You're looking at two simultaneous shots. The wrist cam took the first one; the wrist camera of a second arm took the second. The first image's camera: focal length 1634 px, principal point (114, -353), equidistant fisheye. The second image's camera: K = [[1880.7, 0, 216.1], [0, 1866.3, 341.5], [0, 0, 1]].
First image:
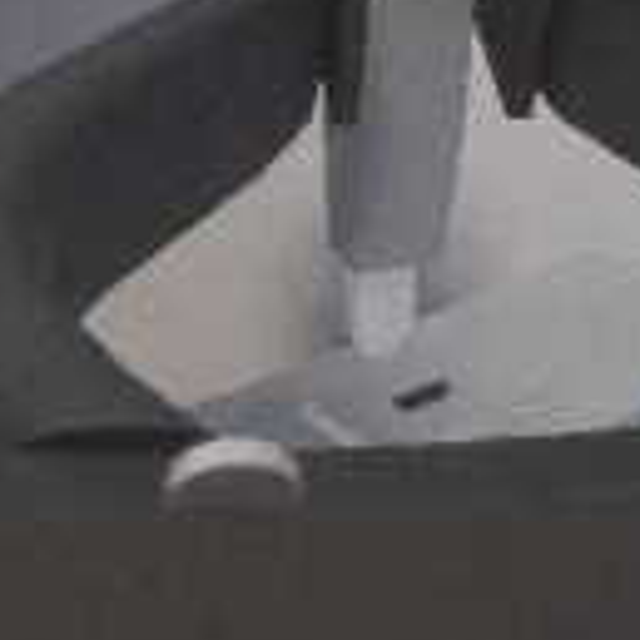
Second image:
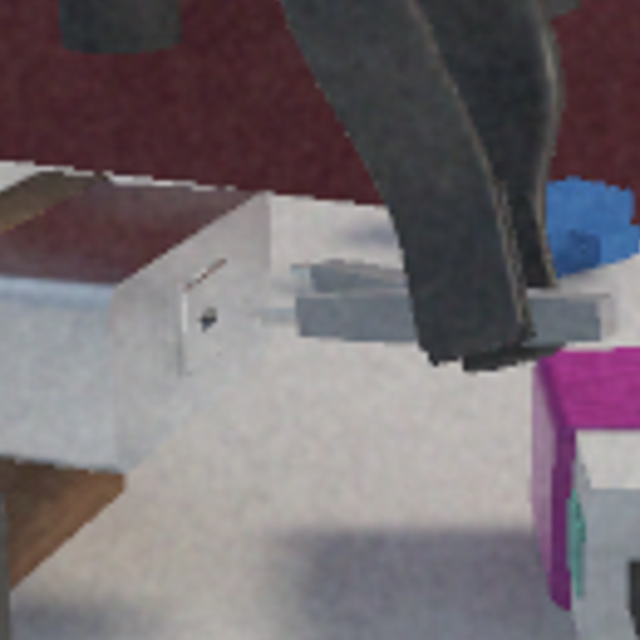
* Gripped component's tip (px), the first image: (376, 354)
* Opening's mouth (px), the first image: (425, 395)
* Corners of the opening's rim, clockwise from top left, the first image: (386, 401), (444, 377), (464, 388), (406, 413)
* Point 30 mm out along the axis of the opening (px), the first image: (387, 60)
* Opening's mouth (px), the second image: (208, 318)
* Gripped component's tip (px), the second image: (253, 313)
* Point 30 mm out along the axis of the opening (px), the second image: (401, 336)
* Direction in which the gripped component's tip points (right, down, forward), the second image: [-0.86, -0.02, 0.51]
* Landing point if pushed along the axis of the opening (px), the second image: (218, 310)
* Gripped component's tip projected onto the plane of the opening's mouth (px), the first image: (383, 412)

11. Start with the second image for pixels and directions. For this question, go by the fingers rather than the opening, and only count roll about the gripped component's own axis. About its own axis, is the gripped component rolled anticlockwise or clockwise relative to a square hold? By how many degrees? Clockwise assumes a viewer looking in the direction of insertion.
Unclear from this view: probably between 8° anticlockwise and 41° anticlockwise. I'd look again from closer, or from another side.

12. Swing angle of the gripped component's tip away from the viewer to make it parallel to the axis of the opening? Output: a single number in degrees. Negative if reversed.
-9

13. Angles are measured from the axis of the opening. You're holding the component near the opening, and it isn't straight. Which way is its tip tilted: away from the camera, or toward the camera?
away

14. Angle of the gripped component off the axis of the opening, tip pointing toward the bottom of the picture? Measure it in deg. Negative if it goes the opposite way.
4

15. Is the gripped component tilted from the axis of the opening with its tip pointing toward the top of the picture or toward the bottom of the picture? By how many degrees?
4° down

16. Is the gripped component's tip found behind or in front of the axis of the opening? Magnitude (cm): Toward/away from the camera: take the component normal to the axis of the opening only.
0.39 cm behind

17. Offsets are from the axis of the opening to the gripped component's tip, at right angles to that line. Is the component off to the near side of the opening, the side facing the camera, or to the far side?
far

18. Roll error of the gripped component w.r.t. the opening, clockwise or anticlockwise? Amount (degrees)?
Unclear from this view: somewhere between 17° clockwise and 16° anticlockwise. A closer look or another angle would help.

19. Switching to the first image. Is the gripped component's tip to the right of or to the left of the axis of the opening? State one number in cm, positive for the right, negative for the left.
-0.36
